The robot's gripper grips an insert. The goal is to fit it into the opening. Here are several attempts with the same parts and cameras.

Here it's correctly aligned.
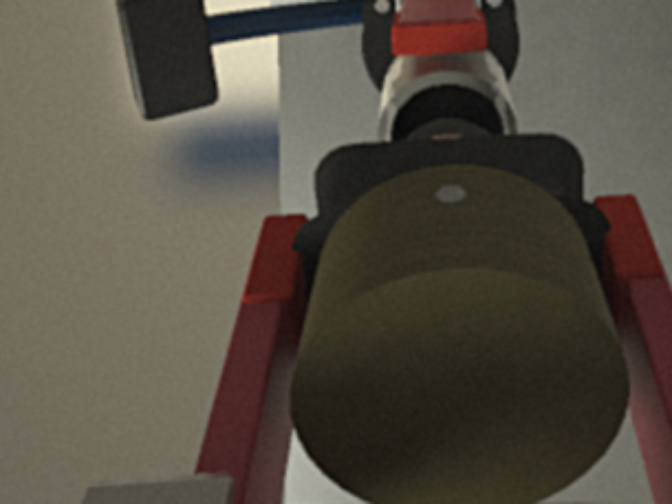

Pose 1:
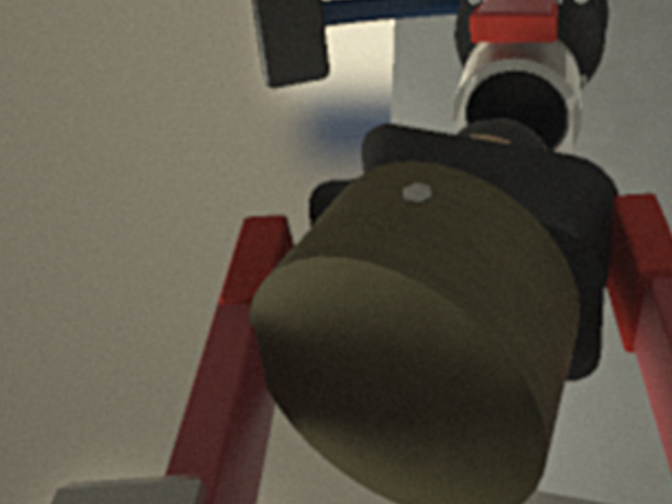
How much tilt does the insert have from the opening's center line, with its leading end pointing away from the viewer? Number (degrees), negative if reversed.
-2

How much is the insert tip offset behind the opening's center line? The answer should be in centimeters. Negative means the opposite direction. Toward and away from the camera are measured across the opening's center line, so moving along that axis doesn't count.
-0.39

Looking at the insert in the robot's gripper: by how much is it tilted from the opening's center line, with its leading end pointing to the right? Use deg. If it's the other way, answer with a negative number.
+12
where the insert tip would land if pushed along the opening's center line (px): (515, 104)
